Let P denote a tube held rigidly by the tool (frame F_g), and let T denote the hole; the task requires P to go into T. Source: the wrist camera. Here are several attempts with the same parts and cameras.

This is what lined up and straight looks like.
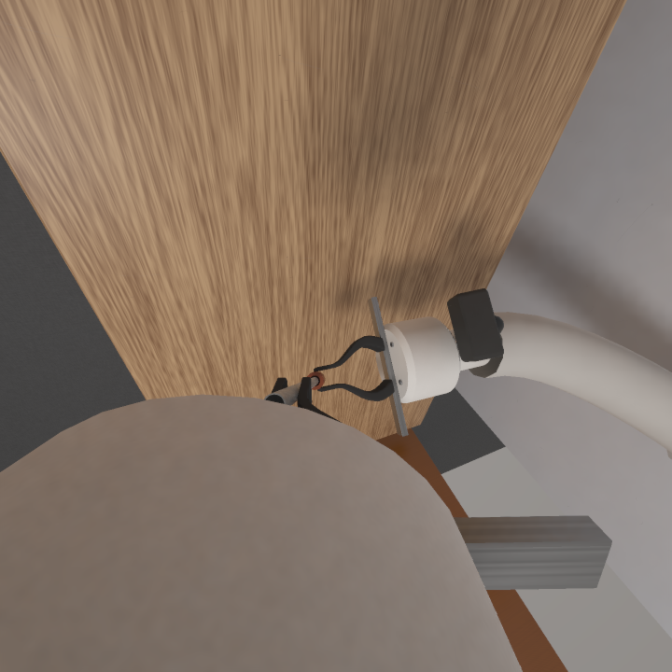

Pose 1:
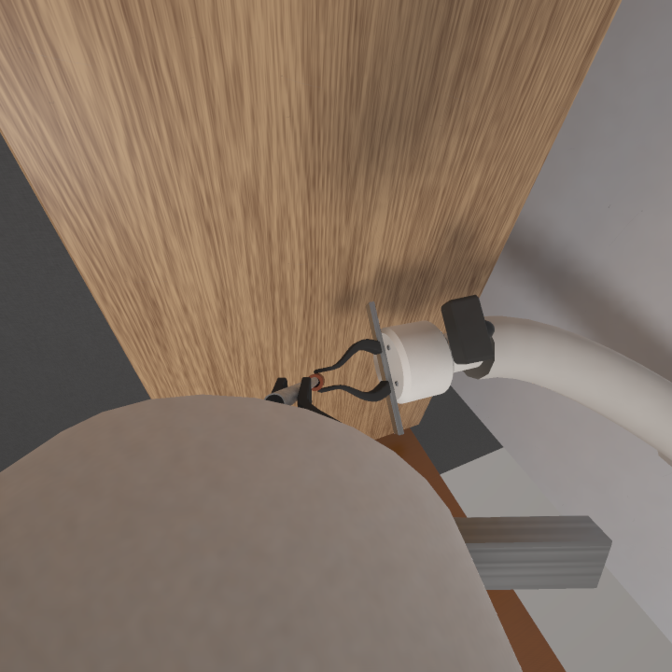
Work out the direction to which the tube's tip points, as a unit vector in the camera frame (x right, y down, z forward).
[0.00, 0.11, 0.99]

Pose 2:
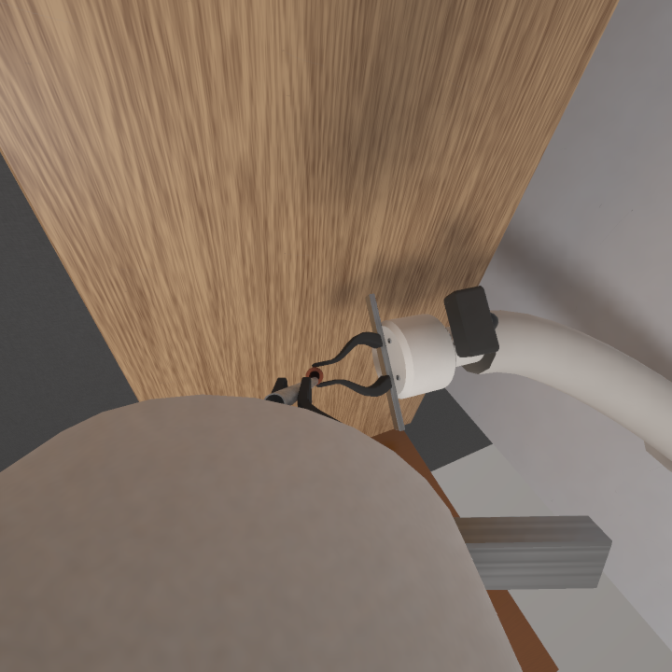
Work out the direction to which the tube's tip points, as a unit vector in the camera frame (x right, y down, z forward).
[0.00, 0.11, 0.99]

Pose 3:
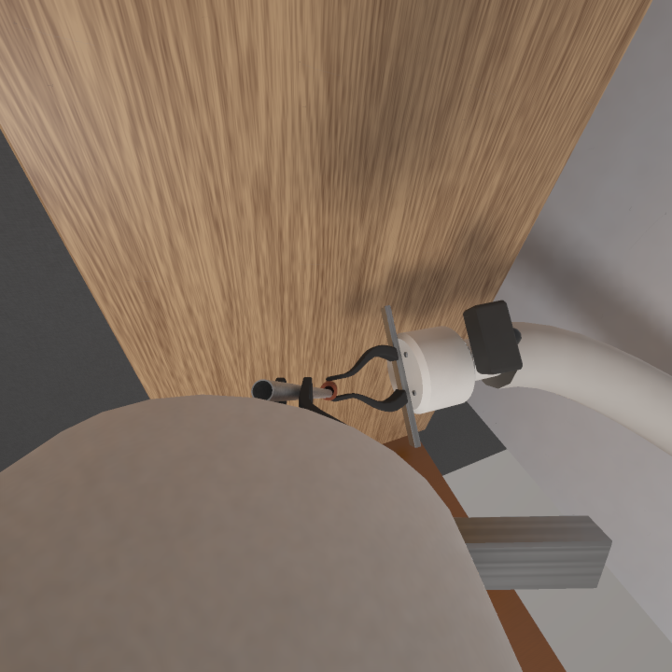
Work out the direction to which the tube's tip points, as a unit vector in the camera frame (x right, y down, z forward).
[0.09, 0.20, 0.98]

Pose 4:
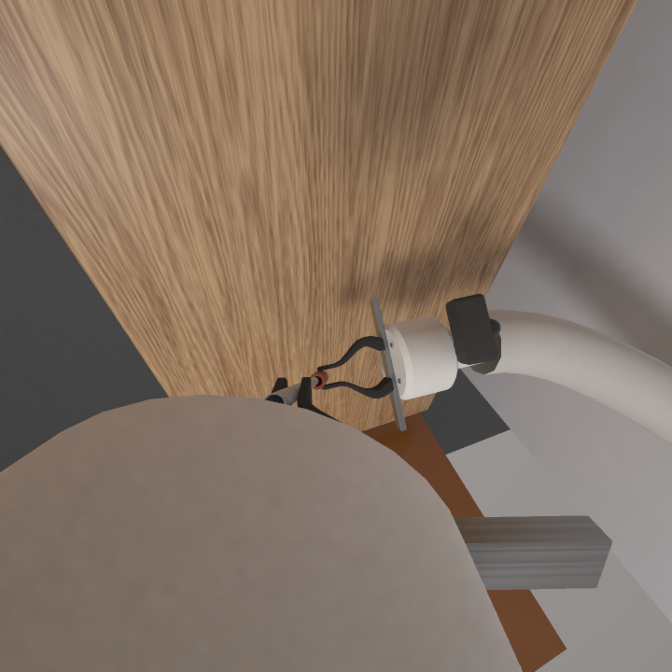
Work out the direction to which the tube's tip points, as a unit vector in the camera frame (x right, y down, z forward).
[0.00, 0.11, 0.99]

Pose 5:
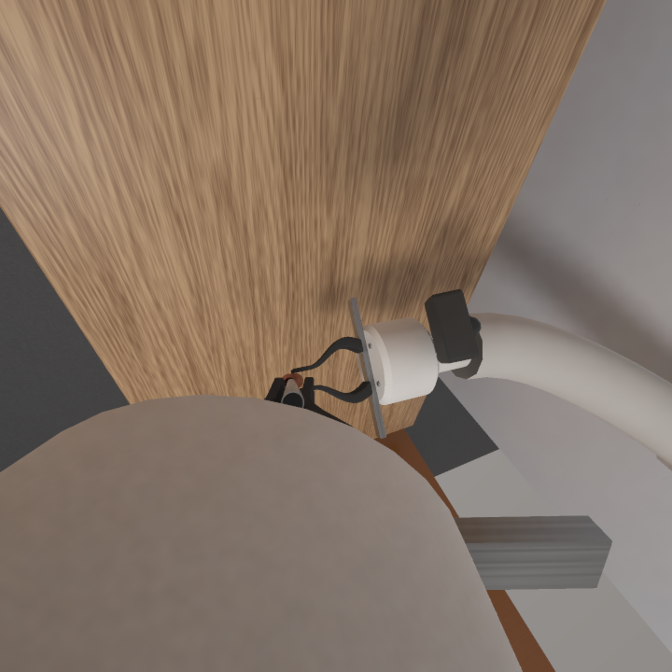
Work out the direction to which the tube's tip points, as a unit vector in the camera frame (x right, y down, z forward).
[-0.15, 0.12, 0.98]

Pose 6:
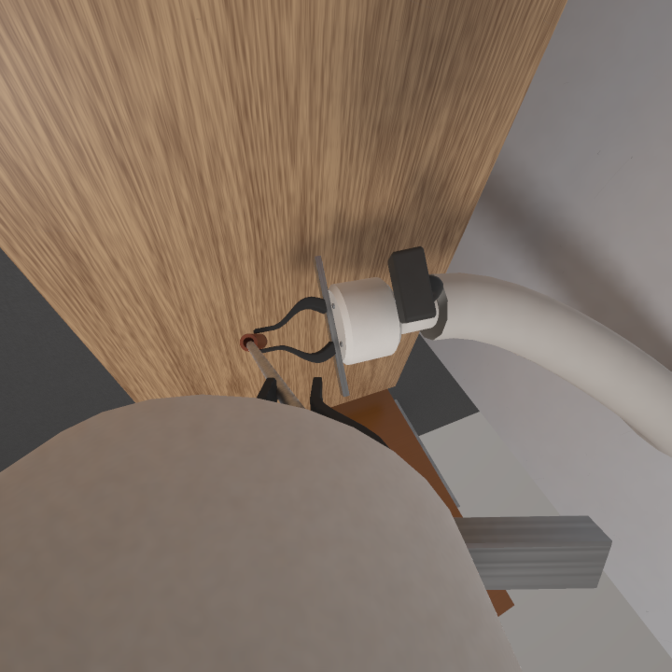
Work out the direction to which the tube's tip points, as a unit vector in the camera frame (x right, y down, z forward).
[-0.39, -0.15, 0.91]

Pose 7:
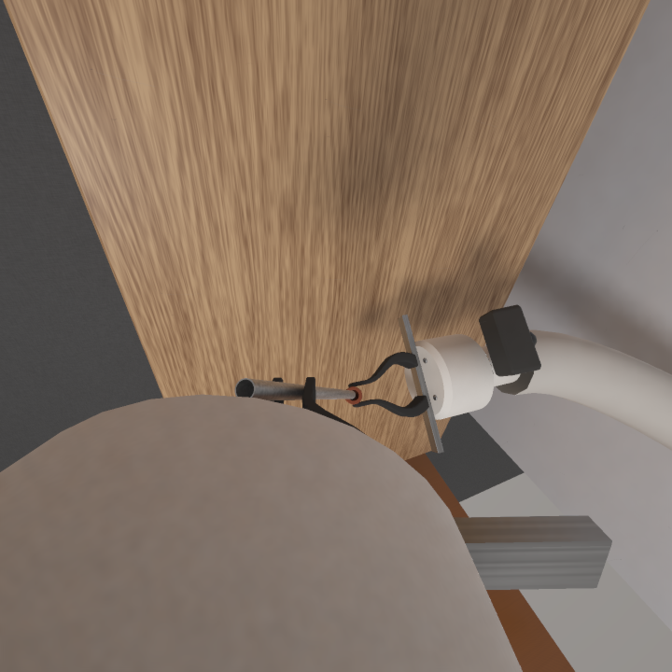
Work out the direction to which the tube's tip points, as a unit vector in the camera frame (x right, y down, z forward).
[0.25, 0.20, 0.95]
